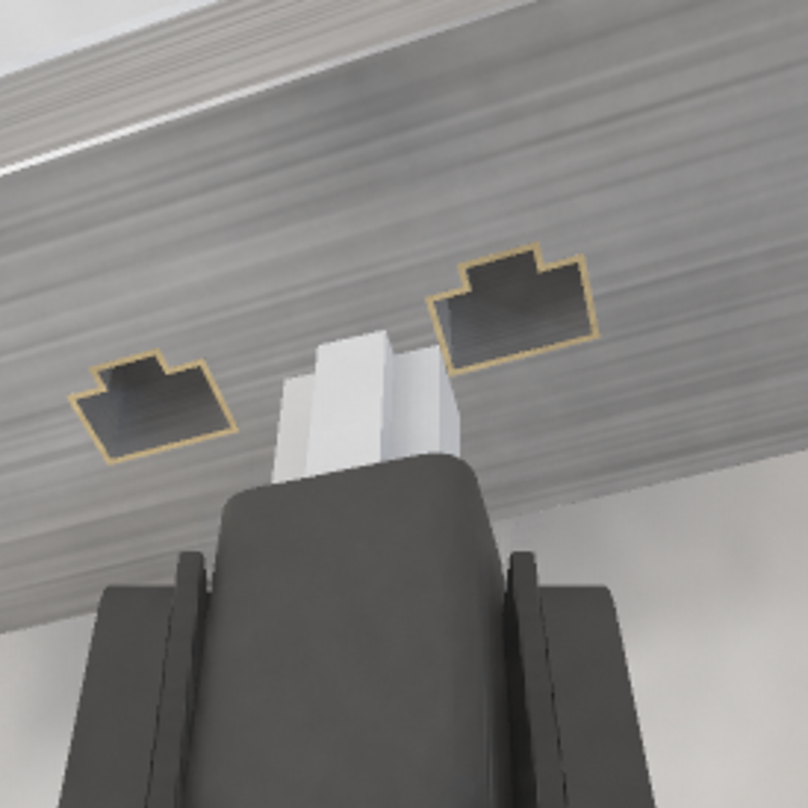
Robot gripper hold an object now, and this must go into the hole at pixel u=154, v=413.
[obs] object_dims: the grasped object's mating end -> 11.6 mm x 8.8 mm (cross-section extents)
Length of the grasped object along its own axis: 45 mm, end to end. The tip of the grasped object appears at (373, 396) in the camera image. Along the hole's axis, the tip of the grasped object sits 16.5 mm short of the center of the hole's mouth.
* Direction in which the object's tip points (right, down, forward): [0.04, -0.79, 0.61]
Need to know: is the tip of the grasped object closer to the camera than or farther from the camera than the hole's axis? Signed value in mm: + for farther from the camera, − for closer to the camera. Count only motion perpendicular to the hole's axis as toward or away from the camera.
-17
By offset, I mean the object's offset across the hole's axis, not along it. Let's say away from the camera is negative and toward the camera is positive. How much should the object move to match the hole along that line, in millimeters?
-17 mm
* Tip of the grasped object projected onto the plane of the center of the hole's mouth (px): (370, 270)
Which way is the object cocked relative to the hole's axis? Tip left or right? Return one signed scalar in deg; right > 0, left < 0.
2
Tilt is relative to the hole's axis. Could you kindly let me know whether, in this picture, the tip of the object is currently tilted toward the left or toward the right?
The tip is tilted toward the right.
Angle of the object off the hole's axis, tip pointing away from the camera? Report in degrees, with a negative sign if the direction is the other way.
-1
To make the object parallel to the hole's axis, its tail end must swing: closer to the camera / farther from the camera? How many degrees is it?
Closer, 1°
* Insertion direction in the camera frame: [0.00, -0.78, 0.62]
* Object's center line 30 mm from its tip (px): (356, 719)
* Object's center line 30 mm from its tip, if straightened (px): (379, 715)
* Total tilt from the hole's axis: 3°
